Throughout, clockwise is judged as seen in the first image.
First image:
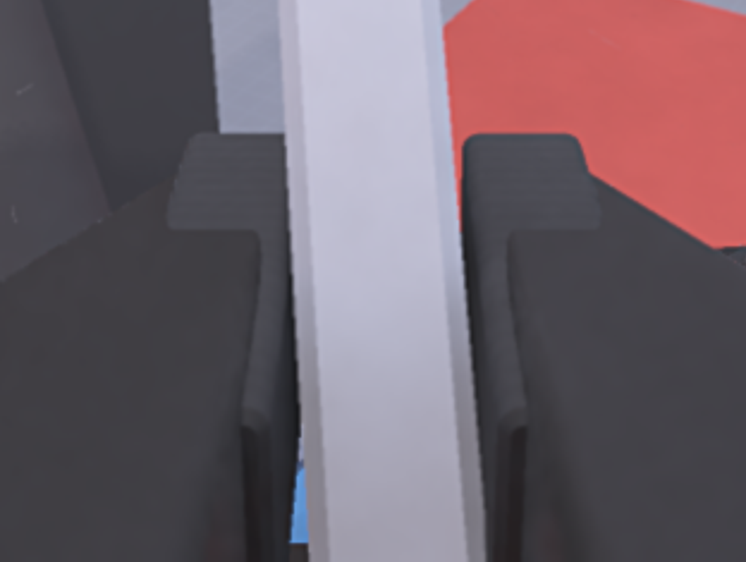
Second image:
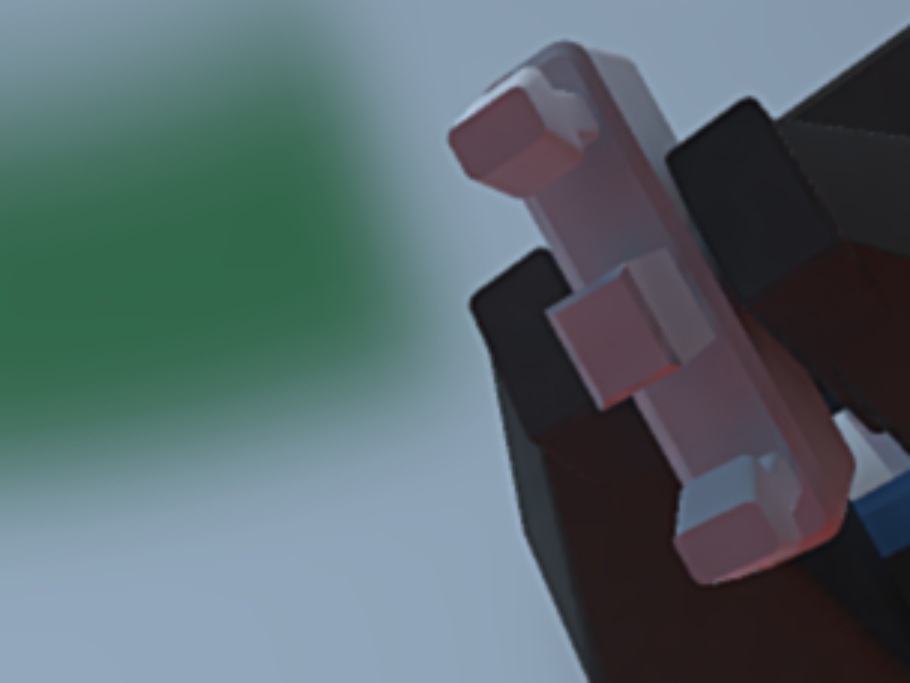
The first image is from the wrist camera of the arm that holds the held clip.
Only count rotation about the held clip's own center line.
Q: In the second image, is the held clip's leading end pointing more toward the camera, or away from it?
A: Toward
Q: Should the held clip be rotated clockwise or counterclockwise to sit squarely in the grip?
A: Clockwise
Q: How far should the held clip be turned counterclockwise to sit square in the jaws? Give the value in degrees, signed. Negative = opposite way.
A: -4
